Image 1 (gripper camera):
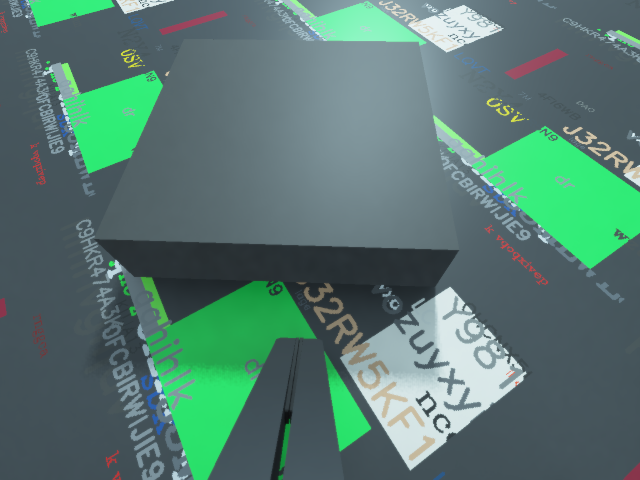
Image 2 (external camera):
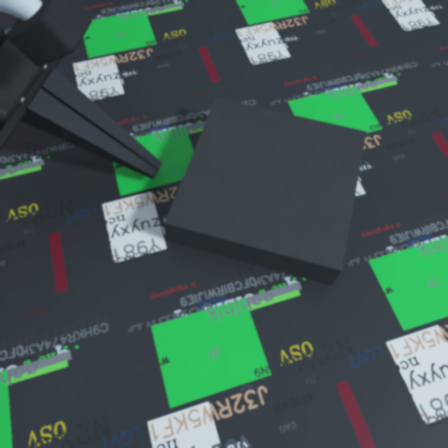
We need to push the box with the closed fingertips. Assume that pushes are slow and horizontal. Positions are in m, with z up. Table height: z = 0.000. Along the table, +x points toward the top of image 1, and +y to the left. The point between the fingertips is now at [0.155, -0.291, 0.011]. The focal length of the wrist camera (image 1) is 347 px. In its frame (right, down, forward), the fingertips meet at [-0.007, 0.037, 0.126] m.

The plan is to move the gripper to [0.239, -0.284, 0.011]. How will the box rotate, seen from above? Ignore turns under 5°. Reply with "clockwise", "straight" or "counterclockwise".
straight
